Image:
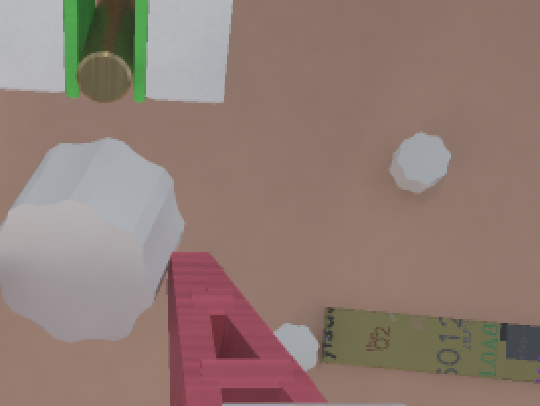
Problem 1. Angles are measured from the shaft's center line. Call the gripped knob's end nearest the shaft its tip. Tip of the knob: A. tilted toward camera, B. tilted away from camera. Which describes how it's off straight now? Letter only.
A

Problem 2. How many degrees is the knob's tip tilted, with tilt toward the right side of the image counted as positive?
10°

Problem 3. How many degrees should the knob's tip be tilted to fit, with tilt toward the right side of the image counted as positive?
-10°

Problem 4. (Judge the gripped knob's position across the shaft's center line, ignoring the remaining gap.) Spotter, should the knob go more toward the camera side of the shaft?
Yes

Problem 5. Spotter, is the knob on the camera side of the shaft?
No

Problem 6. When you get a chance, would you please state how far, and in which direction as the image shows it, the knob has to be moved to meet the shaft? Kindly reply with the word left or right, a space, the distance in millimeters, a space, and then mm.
left 4.0 mm

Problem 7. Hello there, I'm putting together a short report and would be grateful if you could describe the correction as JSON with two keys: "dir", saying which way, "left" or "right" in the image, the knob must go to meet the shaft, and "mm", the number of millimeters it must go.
{"dir": "left", "mm": 4.0}

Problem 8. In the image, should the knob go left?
Yes
